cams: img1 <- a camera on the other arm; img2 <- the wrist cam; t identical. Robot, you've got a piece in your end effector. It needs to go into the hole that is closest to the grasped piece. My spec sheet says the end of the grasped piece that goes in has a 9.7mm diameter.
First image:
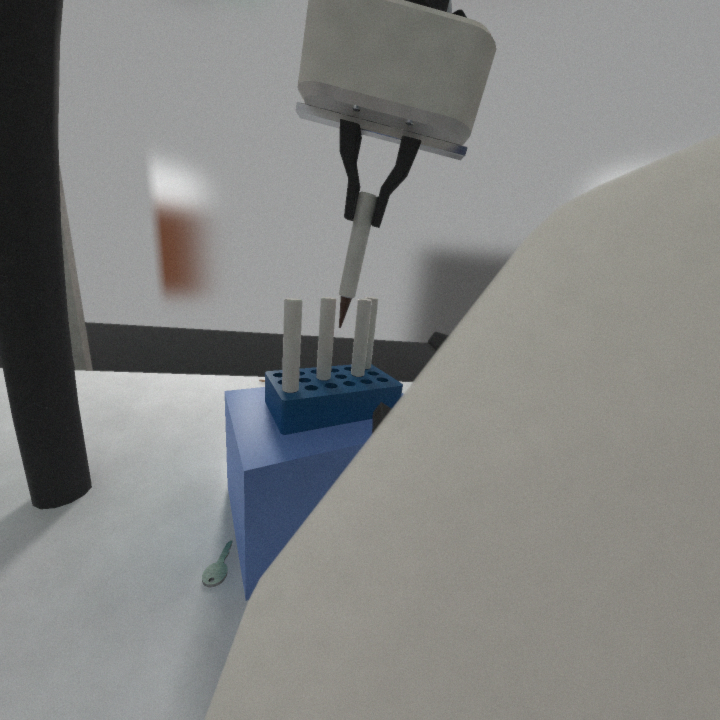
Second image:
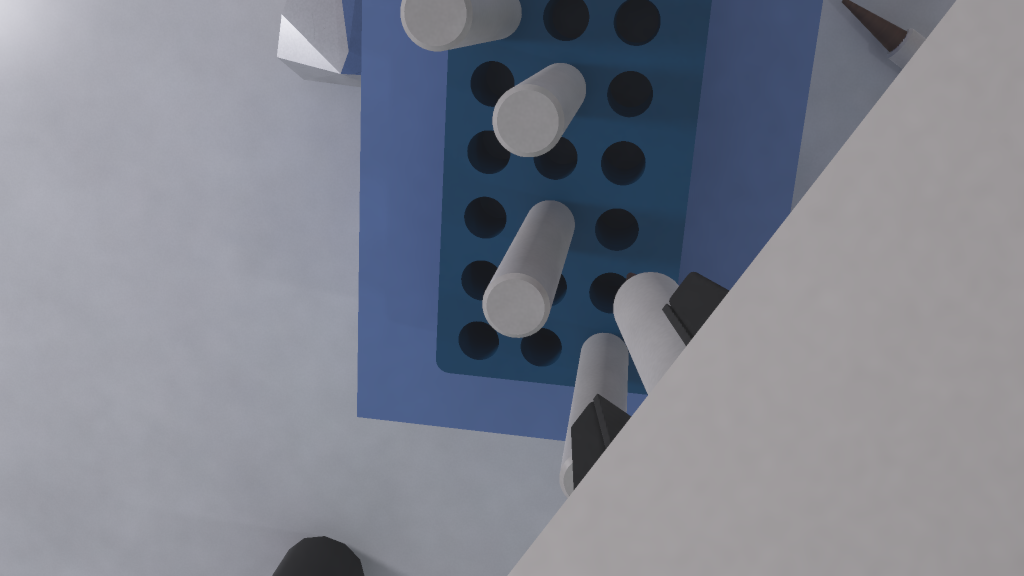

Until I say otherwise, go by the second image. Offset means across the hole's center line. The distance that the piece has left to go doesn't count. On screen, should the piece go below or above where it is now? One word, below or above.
below

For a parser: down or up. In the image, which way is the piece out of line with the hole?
up

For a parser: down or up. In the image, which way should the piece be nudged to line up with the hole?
down

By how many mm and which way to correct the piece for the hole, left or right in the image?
4.3 mm left

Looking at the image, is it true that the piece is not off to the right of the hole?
No

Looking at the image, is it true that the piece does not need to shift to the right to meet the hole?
Yes

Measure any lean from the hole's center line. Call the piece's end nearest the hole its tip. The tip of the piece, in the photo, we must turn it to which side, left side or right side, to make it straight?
right

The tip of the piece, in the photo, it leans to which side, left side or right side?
left

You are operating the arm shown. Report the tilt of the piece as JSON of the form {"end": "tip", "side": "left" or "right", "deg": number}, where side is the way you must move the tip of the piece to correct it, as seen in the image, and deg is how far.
{"end": "tip", "side": "right", "deg": 8}

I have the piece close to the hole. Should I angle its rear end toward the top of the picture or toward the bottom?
Bottom

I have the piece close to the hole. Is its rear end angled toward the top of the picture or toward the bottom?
Top
